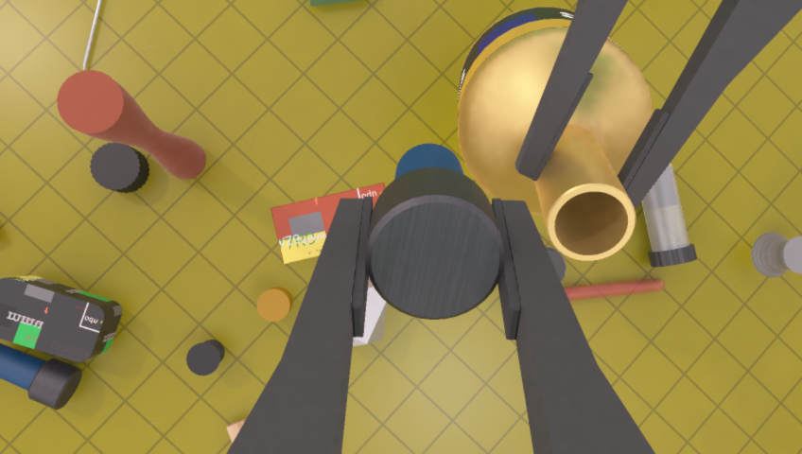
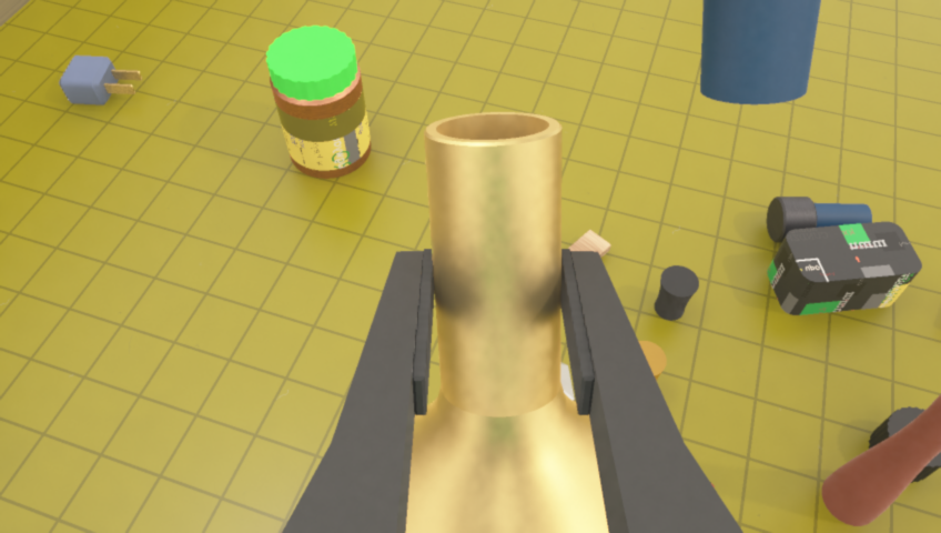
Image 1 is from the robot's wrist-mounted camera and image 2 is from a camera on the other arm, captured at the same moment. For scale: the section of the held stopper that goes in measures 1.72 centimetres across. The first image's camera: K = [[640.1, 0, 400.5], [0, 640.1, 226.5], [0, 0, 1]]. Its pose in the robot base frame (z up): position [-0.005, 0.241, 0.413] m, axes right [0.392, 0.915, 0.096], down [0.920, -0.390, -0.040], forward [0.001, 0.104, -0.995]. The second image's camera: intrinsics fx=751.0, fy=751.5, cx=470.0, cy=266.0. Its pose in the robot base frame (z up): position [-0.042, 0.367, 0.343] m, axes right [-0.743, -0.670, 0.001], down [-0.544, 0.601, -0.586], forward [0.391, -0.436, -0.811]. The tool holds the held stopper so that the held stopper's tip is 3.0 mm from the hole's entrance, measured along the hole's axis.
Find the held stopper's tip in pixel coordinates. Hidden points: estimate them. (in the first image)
(429, 175)

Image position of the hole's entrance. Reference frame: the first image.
(591, 224)

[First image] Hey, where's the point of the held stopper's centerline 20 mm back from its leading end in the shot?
(431, 206)

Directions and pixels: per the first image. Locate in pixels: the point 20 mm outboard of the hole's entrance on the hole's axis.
(606, 264)

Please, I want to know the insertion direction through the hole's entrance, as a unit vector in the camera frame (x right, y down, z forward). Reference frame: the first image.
[0.09, -0.45, 0.89]

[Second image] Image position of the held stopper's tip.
(752, 89)

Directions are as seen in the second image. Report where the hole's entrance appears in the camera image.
(492, 126)

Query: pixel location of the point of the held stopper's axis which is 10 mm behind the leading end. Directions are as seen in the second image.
(758, 25)

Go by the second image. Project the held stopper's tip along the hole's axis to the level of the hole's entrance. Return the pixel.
(750, 108)

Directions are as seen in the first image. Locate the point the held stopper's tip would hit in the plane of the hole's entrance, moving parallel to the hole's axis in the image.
(429, 171)

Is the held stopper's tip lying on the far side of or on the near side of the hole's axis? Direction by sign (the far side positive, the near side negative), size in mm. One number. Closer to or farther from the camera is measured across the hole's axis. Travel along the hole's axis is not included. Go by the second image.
+12.8

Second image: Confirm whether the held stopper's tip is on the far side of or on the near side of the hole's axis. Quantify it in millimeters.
12.8 mm to the far side

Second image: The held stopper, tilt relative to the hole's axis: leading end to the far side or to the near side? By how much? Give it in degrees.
5° to the far side

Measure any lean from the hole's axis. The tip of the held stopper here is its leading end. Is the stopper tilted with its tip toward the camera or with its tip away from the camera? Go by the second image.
It's tilted 5° with its tip away from the camera.

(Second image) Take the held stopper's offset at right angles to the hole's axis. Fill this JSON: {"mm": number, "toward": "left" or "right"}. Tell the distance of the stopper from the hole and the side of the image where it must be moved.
{"mm": 40.1, "toward": "left"}

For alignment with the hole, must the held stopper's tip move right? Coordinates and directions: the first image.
Yes

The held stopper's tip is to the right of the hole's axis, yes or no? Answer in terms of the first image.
No

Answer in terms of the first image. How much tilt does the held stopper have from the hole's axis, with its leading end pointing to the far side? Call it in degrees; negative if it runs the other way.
+3

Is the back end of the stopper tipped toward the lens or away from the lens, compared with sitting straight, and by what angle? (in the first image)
Toward the lens, 3°
